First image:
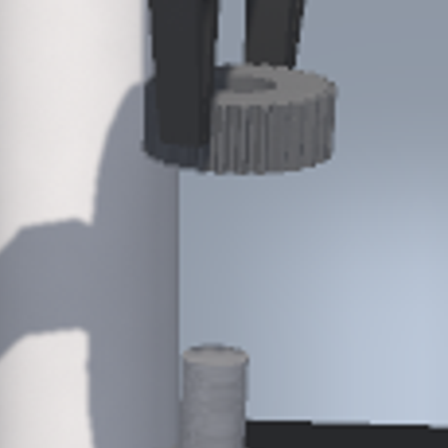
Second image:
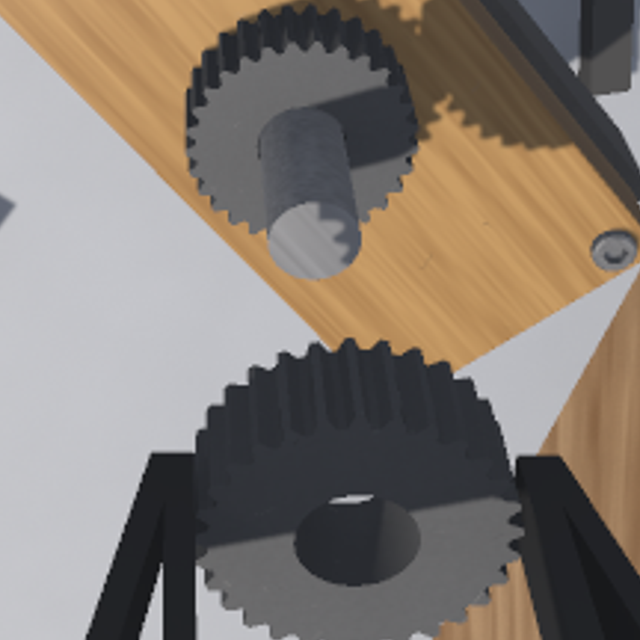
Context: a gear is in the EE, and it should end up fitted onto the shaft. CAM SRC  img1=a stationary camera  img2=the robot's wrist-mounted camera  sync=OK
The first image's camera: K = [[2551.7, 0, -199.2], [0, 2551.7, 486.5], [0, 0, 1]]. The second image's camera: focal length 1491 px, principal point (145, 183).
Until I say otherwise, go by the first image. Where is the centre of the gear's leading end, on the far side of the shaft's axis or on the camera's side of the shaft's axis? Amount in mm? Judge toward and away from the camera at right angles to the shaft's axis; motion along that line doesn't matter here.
0 mm
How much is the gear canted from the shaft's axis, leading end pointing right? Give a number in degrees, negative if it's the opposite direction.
0
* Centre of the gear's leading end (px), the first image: (237, 151)
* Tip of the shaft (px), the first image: (215, 355)
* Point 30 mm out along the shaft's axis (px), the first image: (223, 195)
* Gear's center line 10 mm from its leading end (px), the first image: (239, 95)
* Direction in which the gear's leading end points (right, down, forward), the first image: [0.02, 0.93, 0.38]
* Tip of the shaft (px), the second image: (314, 241)
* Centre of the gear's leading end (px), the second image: (346, 459)
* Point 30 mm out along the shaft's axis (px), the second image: (335, 395)
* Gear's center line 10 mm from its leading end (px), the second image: (355, 527)
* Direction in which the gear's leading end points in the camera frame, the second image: [0.03, -0.54, 0.84]
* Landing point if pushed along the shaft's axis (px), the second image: (318, 254)
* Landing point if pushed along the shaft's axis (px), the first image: (226, 356)
